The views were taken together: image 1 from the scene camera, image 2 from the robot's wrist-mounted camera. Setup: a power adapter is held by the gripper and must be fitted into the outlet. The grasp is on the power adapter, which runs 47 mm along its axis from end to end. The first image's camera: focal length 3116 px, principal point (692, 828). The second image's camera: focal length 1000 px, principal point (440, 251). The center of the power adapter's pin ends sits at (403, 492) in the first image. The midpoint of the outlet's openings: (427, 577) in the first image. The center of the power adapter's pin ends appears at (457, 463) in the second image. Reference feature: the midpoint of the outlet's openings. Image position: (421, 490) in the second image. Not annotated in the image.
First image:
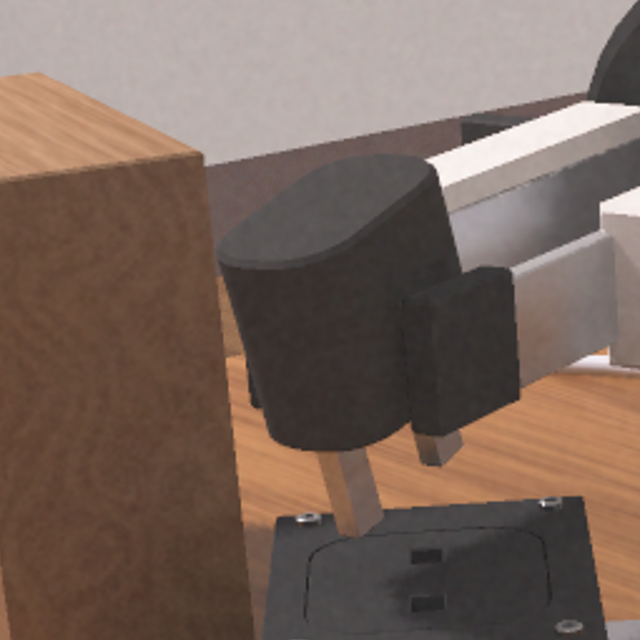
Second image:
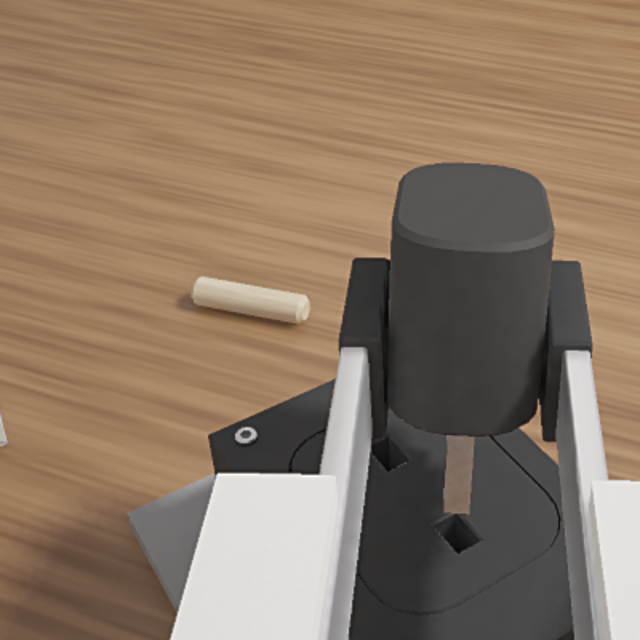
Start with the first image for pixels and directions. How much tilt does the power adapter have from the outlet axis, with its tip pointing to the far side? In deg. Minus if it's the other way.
9

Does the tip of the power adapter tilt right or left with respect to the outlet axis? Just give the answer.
right

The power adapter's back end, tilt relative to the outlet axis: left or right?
left

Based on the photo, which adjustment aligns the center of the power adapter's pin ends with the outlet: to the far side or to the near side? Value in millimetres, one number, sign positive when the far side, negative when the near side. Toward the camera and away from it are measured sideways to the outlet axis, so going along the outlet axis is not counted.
-6.9

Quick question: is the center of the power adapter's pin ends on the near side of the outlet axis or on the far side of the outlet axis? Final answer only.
far side

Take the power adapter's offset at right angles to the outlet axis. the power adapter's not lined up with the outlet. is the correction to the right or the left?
to the right

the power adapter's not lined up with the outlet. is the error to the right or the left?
to the left

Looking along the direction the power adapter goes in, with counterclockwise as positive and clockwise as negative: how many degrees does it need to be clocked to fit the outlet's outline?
36°

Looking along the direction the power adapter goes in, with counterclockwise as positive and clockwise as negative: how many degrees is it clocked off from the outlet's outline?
-36°
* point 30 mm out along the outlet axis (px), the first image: (411, 385)
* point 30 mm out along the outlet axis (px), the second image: (420, 364)
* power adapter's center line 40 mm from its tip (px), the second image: (470, 243)
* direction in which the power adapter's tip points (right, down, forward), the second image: [-0.04, 0.92, 0.38]
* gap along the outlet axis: 11.5 mm
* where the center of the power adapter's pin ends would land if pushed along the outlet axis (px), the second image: (455, 508)
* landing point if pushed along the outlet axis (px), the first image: (409, 564)

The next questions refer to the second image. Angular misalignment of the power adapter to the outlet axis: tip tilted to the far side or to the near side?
near side

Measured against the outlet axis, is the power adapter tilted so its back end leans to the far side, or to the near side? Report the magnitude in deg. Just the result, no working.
far side, 13 degrees
